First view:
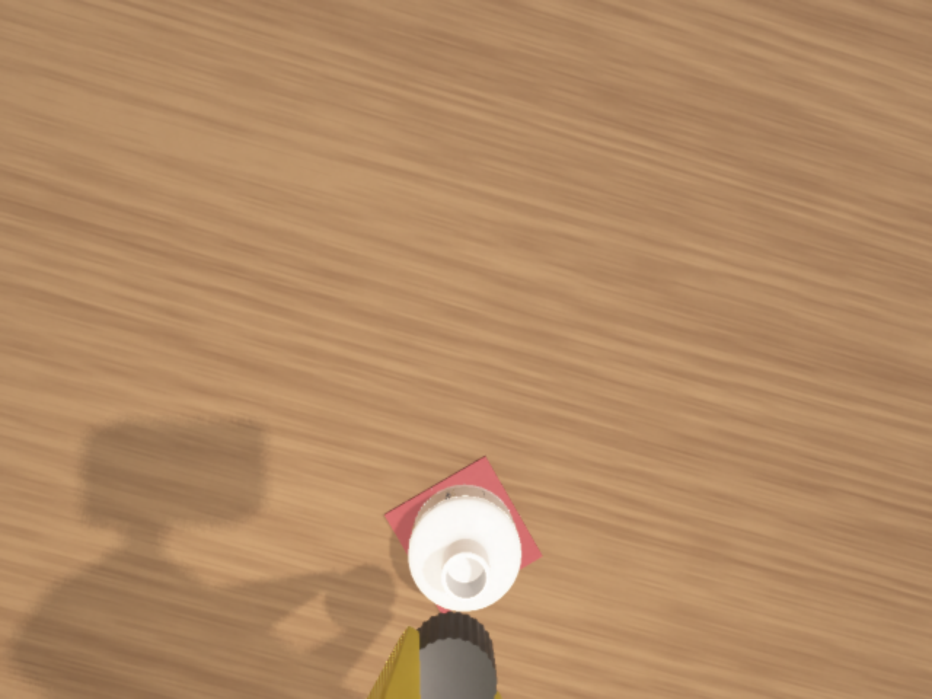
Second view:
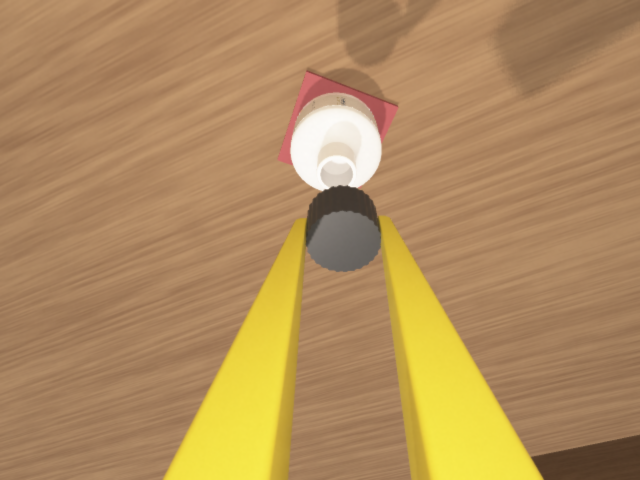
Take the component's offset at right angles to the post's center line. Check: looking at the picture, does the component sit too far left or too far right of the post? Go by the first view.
Too far left
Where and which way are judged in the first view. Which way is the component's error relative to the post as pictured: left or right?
Left
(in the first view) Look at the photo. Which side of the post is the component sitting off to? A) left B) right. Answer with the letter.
A
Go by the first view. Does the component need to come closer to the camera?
Yes.
